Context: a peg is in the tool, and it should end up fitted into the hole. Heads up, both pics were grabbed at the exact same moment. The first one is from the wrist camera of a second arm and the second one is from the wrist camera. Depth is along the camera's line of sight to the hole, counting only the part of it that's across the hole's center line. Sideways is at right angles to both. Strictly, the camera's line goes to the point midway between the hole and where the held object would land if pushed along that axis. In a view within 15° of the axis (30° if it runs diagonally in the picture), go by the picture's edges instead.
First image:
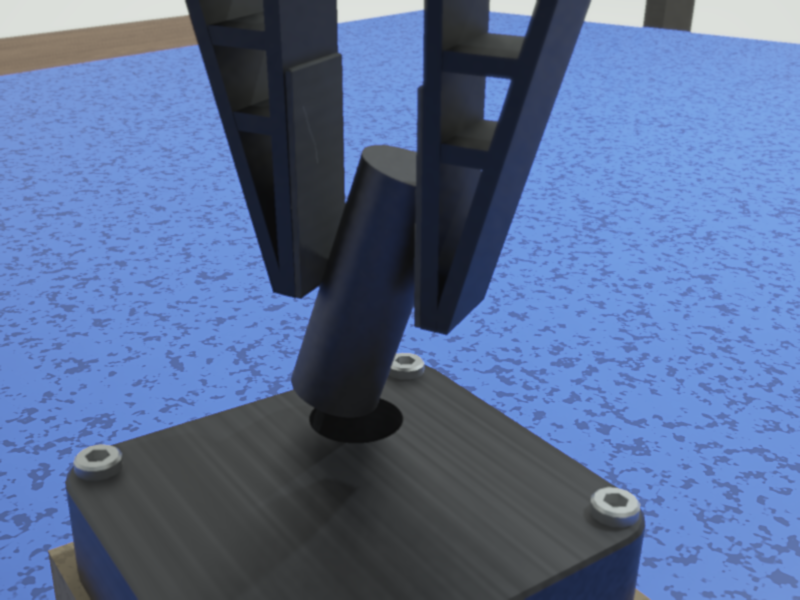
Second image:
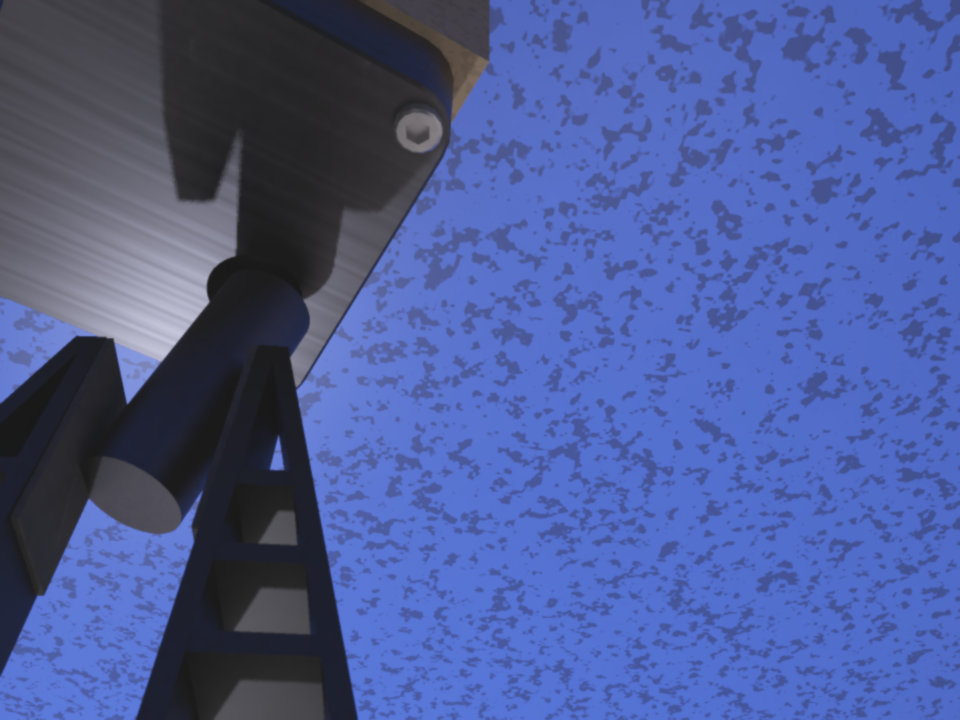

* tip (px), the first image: [335, 389]
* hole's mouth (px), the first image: [356, 418]
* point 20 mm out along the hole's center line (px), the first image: [357, 305]
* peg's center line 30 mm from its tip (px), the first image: [391, 223]
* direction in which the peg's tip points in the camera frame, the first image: [-0.30, 0.84, 0.44]
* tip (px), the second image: [266, 307]
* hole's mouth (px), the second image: [254, 295]
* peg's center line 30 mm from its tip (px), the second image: [166, 445]
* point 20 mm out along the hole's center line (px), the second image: [228, 375]
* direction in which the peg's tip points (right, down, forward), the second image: [0.29, -0.65, 0.70]
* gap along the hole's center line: 5.3 mm
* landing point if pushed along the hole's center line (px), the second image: [272, 287]
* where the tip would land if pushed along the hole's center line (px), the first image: [335, 417]

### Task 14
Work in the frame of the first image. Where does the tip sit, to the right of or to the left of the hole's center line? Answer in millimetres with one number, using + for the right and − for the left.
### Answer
-3.4

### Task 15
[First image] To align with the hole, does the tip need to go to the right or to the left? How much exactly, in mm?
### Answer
right, 3.4 mm

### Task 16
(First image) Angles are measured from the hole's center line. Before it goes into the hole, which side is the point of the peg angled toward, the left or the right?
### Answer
It's angled toward the left.

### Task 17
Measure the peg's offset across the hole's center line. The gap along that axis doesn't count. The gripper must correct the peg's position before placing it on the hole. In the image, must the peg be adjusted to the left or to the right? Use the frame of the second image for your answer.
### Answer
To the left

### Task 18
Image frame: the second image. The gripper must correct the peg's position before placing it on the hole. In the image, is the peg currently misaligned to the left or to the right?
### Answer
To the right

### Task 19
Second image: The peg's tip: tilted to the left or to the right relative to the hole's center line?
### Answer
right
